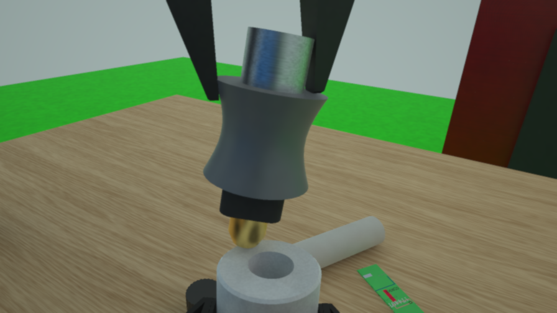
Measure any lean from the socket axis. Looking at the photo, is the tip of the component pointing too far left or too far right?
It's pointing too far left.
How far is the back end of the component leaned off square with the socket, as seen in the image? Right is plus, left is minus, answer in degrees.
7°
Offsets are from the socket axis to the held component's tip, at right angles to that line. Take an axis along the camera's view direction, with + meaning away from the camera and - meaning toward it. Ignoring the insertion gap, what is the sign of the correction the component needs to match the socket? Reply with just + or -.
-
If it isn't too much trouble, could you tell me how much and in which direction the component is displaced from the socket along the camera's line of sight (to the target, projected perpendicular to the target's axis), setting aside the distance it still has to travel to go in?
11 mm away from the camera
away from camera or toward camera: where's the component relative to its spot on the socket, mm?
away from camera, 11 mm
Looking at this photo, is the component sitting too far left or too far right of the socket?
It's sitting too far left.
